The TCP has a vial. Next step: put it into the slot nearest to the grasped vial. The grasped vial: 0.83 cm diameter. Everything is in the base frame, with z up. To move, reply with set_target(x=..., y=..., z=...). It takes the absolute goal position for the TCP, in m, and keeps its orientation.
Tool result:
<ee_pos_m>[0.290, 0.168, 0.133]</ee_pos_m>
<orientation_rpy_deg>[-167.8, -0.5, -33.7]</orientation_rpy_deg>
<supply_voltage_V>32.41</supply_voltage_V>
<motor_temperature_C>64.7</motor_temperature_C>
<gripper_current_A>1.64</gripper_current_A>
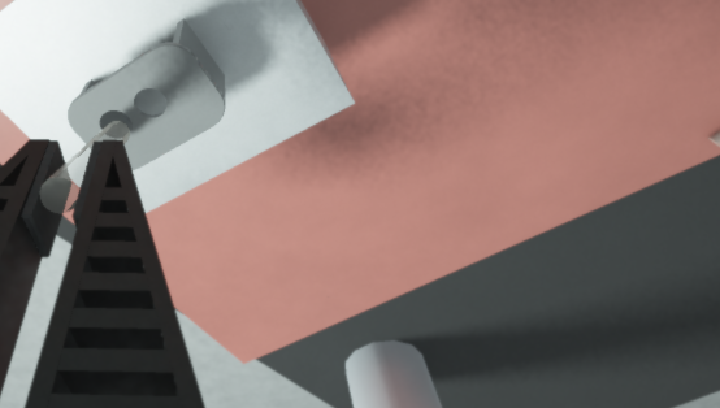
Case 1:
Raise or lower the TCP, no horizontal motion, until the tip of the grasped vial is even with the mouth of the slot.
set_target(x=0.290, y=0.168, z=0.130)

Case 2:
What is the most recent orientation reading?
[-167.8, -0.5, -33.7]
